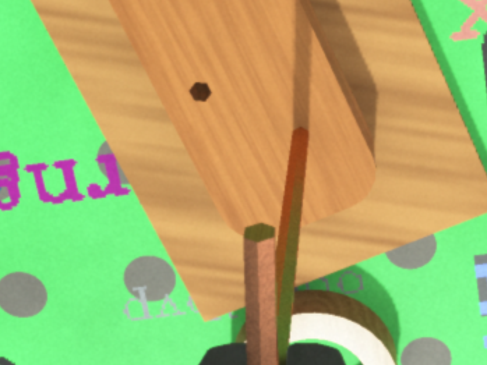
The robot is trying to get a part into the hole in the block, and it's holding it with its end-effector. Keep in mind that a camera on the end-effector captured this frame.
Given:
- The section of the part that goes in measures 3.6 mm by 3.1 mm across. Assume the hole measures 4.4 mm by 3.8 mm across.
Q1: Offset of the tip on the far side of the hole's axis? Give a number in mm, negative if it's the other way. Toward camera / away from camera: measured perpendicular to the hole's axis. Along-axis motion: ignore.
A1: +3
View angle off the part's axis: 27°
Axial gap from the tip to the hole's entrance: 1 mm
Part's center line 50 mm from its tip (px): (280, 304)
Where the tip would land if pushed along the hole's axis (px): (301, 132)
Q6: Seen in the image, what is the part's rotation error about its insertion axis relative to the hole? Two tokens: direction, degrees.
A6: clockwise 24
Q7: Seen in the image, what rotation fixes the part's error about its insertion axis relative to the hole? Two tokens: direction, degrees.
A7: anticlockwise 24
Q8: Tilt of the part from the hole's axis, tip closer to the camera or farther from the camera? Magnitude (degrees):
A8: 0°
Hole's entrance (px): (200, 91)
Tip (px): (300, 134)
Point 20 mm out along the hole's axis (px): (179, 140)
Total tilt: 0°
